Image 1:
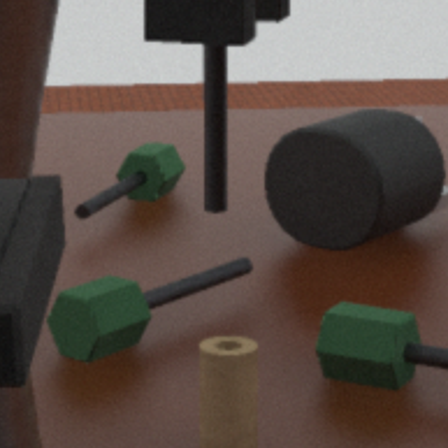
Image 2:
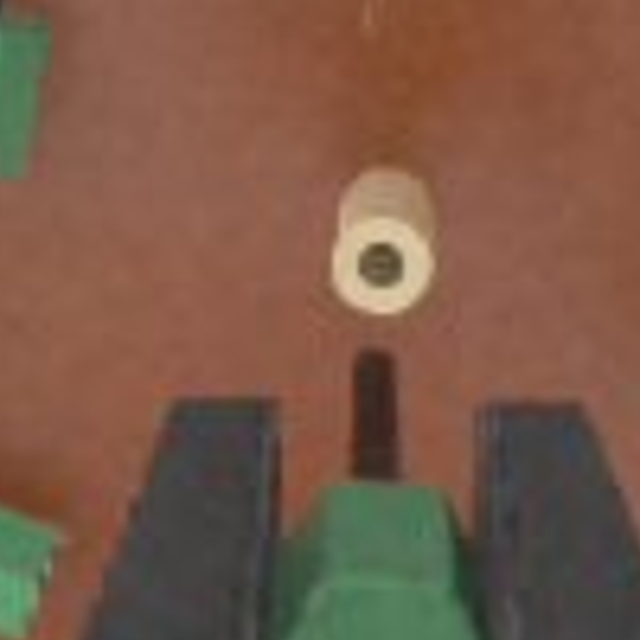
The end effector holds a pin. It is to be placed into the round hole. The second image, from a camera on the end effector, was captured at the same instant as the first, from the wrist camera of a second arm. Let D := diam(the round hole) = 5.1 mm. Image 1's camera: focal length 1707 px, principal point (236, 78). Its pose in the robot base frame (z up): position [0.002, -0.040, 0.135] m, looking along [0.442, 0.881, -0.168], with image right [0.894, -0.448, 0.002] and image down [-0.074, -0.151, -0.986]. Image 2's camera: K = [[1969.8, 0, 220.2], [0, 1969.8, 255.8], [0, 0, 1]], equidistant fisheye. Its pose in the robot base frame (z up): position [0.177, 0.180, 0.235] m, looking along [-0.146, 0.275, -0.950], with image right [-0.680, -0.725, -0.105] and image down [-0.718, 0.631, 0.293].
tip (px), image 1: (215, 209)
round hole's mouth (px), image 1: (228, 345)
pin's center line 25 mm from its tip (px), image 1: (215, 73)
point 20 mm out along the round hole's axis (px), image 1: (228, 238)
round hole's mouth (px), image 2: (381, 265)
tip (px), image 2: (373, 368)
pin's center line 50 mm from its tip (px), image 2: (377, 604)
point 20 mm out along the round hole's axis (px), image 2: (375, 327)
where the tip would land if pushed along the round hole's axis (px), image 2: (381, 287)
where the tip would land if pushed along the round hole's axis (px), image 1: (215, 344)

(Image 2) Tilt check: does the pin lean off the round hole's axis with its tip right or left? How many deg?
left, 2.2°

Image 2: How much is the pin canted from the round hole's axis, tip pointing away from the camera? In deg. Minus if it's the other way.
0.8

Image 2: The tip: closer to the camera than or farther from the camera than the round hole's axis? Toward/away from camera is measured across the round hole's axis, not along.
farther

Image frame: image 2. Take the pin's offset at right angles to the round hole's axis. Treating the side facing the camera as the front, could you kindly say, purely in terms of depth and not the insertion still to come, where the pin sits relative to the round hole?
Behind it

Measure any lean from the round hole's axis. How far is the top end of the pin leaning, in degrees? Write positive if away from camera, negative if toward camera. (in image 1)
-2.3°

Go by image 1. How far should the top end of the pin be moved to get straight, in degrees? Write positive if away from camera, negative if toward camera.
+2.3°
